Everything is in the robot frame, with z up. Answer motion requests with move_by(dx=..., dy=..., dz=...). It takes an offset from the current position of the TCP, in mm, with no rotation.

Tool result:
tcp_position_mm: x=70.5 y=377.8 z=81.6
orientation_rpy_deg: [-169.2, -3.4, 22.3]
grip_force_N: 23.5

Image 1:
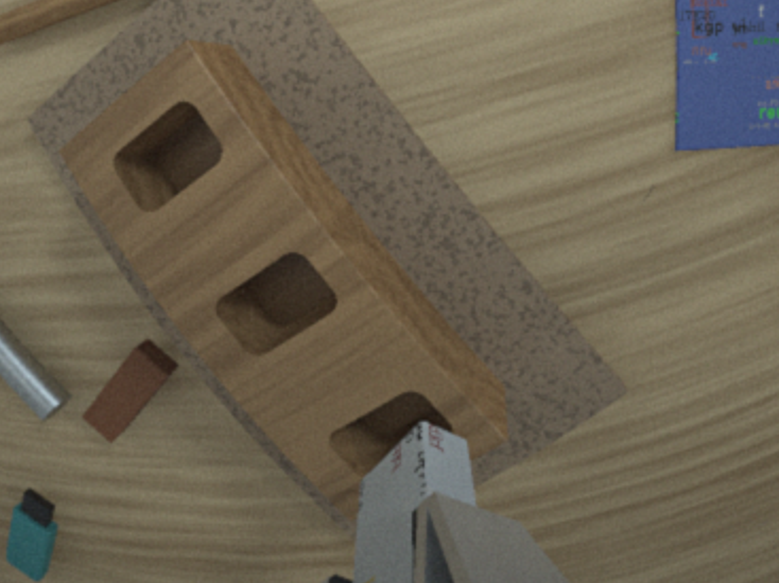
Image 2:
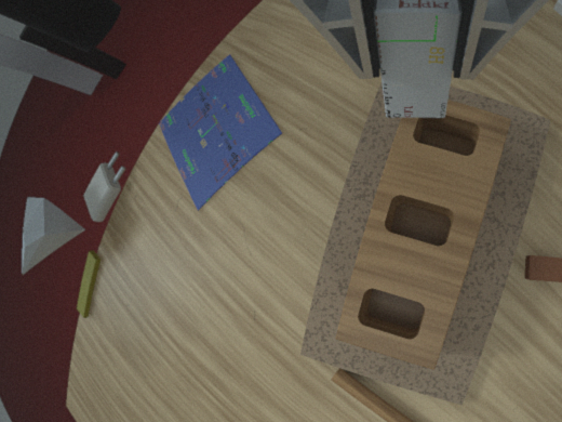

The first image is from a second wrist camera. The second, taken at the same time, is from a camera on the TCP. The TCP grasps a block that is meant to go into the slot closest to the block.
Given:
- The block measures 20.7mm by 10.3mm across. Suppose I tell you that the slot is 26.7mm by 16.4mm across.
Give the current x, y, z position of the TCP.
x=70.5 y=377.8 z=81.6
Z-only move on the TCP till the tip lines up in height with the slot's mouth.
move_by(dx=0.0, dy=0.0, dz=-23.0)
